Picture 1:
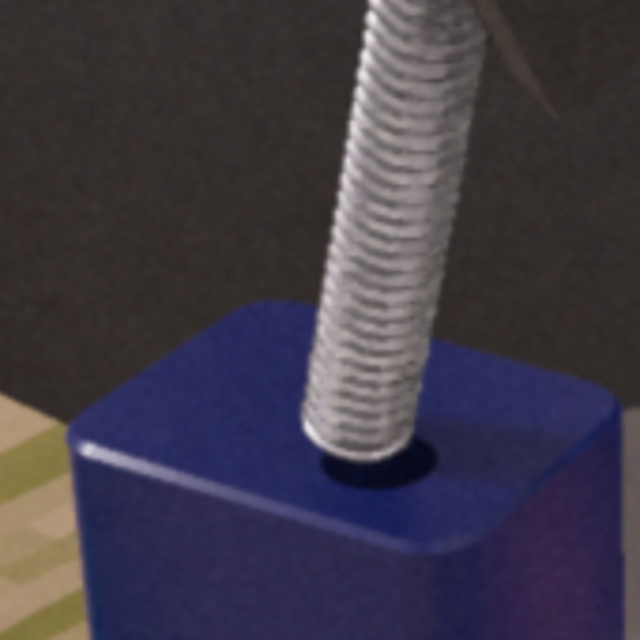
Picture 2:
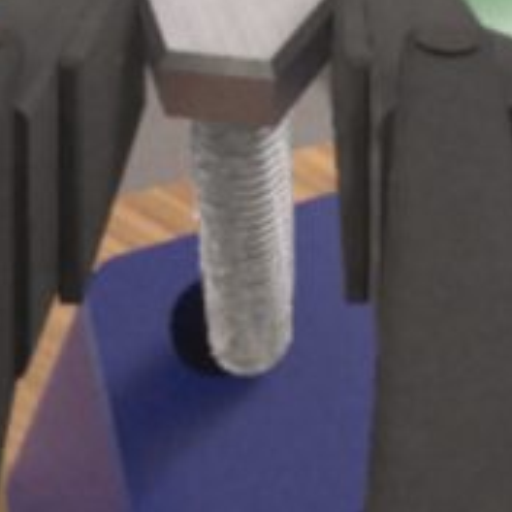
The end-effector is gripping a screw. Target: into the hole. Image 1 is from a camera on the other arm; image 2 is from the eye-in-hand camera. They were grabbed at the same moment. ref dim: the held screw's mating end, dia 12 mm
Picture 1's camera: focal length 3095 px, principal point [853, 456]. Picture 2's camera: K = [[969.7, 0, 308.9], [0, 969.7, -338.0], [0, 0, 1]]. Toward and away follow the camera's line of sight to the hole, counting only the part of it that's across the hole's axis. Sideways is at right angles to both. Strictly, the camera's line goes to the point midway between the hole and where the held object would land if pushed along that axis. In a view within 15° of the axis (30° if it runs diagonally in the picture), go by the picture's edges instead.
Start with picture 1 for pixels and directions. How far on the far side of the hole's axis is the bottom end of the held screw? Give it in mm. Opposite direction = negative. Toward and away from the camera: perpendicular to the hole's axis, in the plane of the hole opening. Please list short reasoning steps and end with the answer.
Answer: Picture 1: tip at [356, 425], hole at [379, 460]
Picture 2: tip at [250, 329], hole at [212, 326]
Let g be the gap along the axis, d the offset away from picture 1's camera, and s the offset to the right in picture 1
s ≈ -2.2 mm
In picture 1 it looks 3.9 mm out along the axis: 0.87 g + 0.5 d = 3.9
In picture 2 it looks 4.8 mm across the axis (right is positive): 1.0 d - 0.04 s = 4.8
Solving: g = 1.8 mm, d = 4.7 mm
So: +4.7
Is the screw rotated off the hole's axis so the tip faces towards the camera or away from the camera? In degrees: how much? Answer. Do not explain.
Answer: away, 15°
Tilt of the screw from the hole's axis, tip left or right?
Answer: left
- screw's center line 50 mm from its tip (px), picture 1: [422, 57]
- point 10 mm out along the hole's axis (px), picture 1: [375, 378]
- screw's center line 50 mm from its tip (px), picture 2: [241, 130]
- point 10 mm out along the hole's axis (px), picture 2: [231, 292]
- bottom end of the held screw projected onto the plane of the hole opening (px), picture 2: [247, 334]
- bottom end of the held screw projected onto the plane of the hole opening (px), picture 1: [357, 439]
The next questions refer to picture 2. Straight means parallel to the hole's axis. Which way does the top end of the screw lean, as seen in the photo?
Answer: Left
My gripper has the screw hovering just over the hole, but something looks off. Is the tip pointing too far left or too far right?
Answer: Too far right.
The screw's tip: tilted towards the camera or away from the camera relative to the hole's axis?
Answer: away
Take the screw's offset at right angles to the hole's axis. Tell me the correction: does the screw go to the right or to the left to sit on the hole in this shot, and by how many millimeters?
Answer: To the left, 4.7 millimeters
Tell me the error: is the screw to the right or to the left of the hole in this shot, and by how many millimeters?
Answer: To the right, 4.7 millimeters
